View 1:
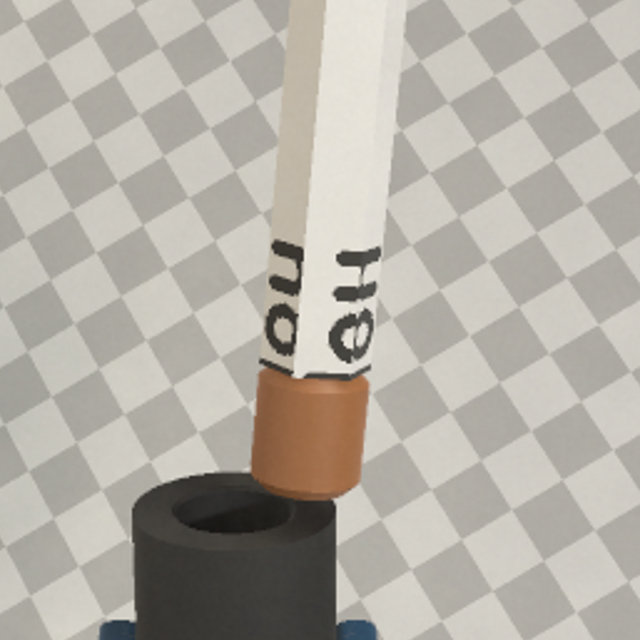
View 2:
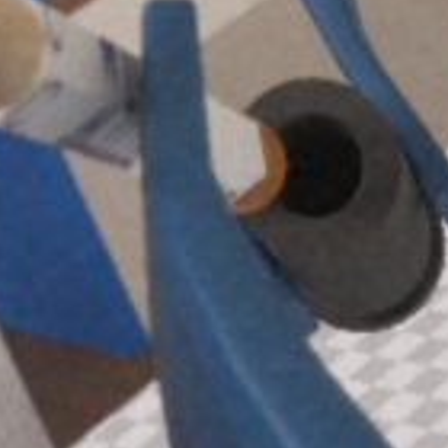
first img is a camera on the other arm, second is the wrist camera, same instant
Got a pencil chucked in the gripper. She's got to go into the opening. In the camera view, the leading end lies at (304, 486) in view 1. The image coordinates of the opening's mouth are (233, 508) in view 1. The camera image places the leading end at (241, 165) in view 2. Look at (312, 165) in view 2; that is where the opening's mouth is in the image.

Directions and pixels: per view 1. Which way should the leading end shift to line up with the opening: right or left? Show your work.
Leading end at (304, 486), opening at (233, 508)
Gap along the axis ≈ 3.2 mm
Pushed straight in, it lands at (304, 522)
Its miss has a component of 70.1 px right
Scale that way ≈ 12.05 px/mm
Offset = 70.1 / 12.05 = 5.8 mm
Answer: left

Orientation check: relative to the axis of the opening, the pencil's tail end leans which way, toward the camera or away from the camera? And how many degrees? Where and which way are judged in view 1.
4° away

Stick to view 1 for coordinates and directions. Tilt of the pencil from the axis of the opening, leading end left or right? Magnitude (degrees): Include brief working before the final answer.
Leading end at (304, 486)
30 mm back along its center line: (337, 118)
If it were straight, that would be at (302, 120)
The difference has a component of 36.7 px right
At about 12.99 px/mm, that's 36.7 / 12.99 = 2.8 mm
Its tail end leans asin(2.8 / 30) = 5° that way, so its leading end points left
Answer: 5° left

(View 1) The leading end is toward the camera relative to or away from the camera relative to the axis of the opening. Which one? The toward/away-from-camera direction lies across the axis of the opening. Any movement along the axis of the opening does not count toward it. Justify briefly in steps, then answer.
View 1: leading end at (304, 486), opening at (233, 508)
View 2: leading end at (241, 165), opening at (312, 165)
Let g be the gap along the axis, d the offset away from view 1's camera, and s the offset to the right in view 1
s ≈ 5.8 mm
In view 1 it looks 1.7 mm out along the axis: 0.92 g + 0.38 d - 0.01 s = 1.7
In view 2 it looks 3.4 mm out along the axis: 0.21 g - 0.98 d - 0.04 s = 3.4
Solving: g = 3.2 mm, d = -3.0 mm
Answer: toward
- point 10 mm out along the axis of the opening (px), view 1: (231, 395)
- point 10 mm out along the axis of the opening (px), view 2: (300, 144)
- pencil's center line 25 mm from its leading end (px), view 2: (187, 141)
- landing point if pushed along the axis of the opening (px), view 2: (246, 171)

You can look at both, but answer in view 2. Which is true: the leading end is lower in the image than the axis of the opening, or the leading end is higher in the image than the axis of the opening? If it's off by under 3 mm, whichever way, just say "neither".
neither

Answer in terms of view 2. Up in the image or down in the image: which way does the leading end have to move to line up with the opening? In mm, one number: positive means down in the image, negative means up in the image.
-0.3
